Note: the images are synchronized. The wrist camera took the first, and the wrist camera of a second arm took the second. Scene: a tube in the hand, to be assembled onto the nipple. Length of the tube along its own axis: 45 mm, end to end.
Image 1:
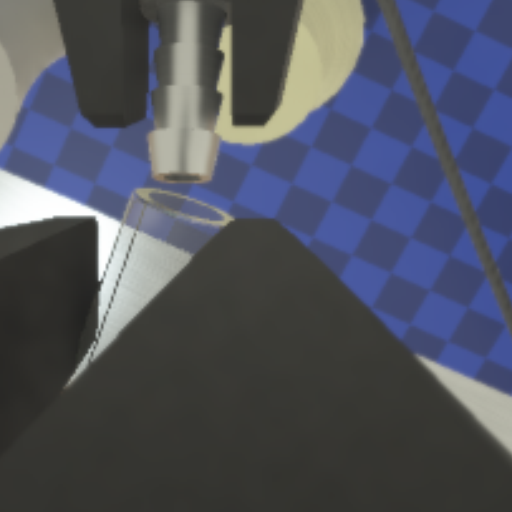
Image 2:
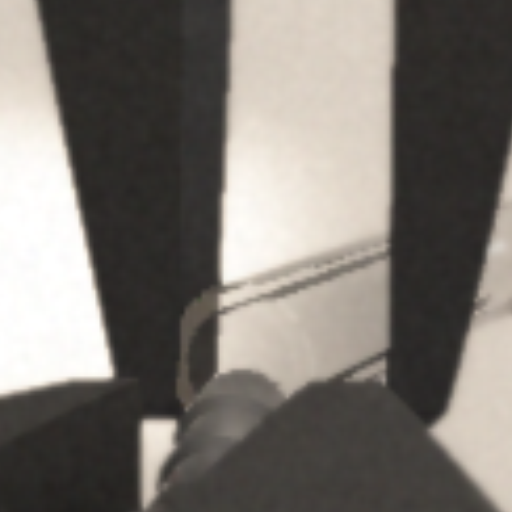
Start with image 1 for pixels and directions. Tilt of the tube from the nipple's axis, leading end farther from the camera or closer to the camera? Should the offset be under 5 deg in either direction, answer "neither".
Closer
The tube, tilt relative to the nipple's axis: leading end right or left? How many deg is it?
Right, 16 deg
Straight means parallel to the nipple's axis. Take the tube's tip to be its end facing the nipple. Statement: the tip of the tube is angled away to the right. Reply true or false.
true
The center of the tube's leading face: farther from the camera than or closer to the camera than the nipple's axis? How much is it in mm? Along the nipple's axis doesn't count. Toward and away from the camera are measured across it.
Closer, 1.7 mm
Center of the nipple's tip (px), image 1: (182, 178)
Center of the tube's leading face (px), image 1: (186, 206)
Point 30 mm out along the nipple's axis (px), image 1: (167, 452)
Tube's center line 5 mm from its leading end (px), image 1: (171, 247)
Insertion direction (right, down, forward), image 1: [0.00, -0.93, 0.36]
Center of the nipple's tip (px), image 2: (243, 408)
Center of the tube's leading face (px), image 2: (239, 365)
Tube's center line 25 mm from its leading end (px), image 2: (373, 307)
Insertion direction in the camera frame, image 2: [-0.01, 0.32, -0.95]
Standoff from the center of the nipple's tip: 3.6 mm
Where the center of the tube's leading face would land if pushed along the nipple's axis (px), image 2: (230, 390)
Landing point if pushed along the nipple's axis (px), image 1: (188, 175)
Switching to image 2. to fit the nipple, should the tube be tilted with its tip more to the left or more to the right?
right
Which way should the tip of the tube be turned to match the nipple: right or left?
Right
